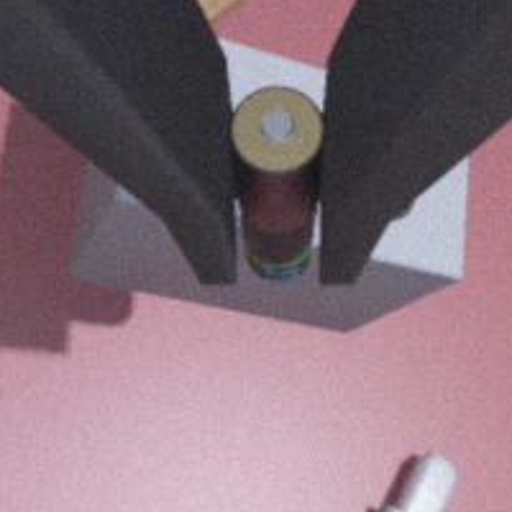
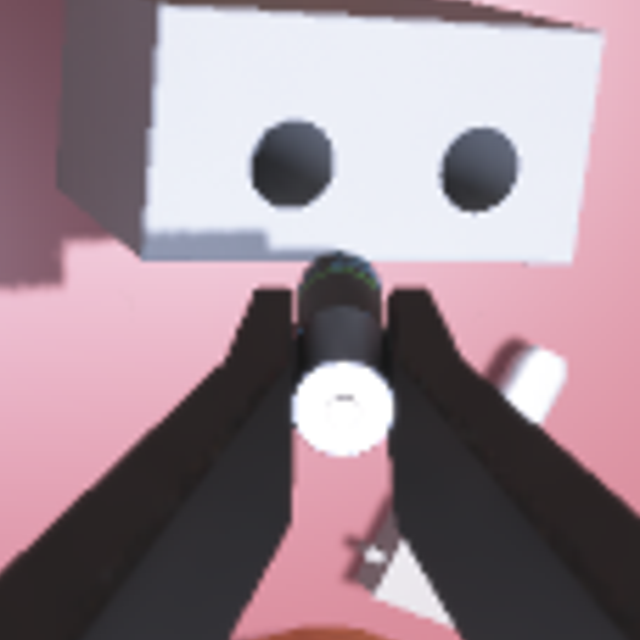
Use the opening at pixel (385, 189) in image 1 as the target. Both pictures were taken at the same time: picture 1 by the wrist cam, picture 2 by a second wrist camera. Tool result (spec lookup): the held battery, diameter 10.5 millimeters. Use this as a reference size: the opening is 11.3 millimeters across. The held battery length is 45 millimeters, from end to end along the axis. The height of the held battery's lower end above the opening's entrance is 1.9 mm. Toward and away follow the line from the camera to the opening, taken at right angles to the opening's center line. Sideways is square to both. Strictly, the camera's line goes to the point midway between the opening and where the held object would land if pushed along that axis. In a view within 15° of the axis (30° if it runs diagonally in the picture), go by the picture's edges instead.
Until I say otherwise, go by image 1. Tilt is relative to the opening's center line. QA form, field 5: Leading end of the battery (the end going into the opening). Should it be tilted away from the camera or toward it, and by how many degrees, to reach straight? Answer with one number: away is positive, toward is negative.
-17°

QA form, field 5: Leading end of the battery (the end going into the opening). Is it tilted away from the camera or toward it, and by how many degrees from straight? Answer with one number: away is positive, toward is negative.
17°

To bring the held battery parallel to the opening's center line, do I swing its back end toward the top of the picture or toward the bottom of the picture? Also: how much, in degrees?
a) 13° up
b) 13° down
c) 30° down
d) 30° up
b

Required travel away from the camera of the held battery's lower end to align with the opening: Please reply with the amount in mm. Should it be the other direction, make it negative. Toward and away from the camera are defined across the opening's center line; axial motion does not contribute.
24.0

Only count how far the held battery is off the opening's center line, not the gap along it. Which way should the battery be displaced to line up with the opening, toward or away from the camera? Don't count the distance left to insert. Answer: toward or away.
away

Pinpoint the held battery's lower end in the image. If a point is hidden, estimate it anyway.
(278, 250)

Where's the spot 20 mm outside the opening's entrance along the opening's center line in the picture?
(449, 142)

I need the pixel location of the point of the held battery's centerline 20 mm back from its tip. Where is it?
(278, 206)

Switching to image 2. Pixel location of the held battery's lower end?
(339, 290)

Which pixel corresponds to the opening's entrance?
(479, 170)

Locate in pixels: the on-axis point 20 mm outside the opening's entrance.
(555, 201)

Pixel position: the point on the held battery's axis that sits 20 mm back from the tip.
(341, 338)

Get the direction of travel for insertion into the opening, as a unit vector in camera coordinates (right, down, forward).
[-0.34, -0.29, 0.90]

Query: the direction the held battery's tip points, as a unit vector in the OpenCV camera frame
[0.03, -0.32, 0.95]

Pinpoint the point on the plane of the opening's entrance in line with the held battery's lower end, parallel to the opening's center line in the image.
(334, 286)

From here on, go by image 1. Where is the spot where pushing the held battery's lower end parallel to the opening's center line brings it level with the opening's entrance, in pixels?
(274, 254)

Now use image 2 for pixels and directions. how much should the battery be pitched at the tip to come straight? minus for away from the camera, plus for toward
+19°

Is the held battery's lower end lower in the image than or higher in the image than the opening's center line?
Lower
